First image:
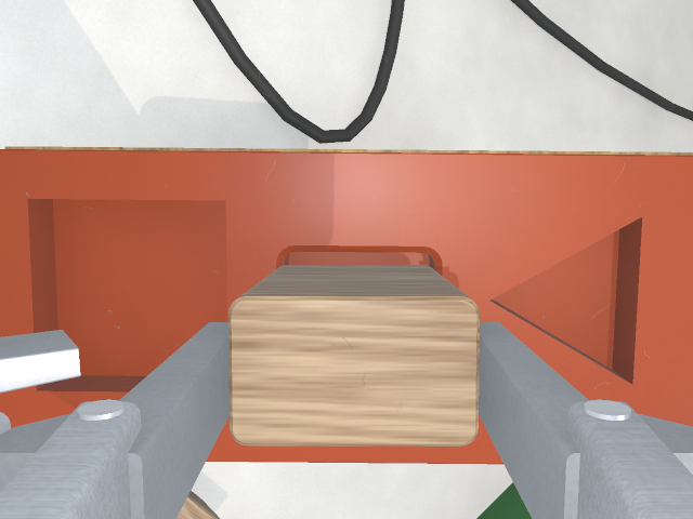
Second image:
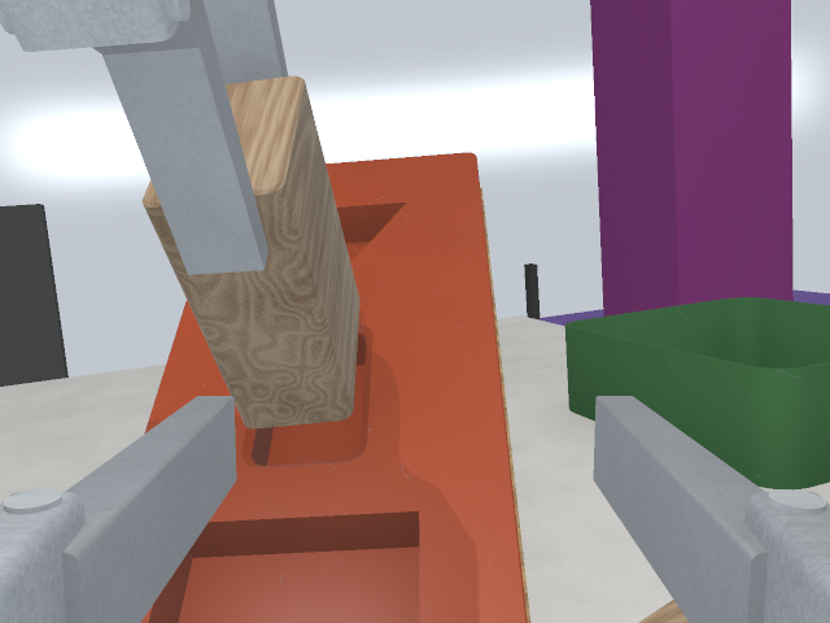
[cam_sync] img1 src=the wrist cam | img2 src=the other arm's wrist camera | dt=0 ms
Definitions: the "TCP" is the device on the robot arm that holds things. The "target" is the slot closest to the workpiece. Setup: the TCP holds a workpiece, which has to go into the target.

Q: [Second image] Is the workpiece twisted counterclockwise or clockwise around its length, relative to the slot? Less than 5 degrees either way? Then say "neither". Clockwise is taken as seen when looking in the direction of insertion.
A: neither
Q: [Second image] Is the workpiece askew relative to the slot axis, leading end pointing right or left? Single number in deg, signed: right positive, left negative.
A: 2
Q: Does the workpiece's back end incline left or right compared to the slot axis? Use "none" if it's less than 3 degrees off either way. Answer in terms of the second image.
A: none
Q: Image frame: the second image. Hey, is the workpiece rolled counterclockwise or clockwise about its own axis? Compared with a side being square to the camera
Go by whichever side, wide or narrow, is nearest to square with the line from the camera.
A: Clockwise
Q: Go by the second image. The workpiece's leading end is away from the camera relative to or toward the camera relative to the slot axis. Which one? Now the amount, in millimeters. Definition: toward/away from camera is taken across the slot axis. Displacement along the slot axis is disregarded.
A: Toward, 1 mm
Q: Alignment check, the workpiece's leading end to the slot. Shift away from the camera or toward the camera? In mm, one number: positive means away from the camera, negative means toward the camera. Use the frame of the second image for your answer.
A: 1
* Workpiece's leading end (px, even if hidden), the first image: (355, 312)
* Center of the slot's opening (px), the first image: (358, 299)
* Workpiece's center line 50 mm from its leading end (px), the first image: (354, 355)
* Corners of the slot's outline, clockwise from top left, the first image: (283, 252), (435, 253), (433, 345), (283, 344)
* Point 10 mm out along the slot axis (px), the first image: (359, 306)
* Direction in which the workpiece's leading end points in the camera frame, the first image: [0.00, -0.07, 1.00]
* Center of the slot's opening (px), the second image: (311, 389)
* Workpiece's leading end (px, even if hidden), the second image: (306, 358)
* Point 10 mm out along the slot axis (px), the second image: (303, 362)
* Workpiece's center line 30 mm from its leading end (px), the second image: (274, 264)
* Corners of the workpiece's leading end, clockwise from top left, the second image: (268, 306), (358, 296), (350, 419), (245, 429)
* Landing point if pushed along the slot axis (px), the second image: (315, 392)
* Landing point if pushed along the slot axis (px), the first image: (355, 303)
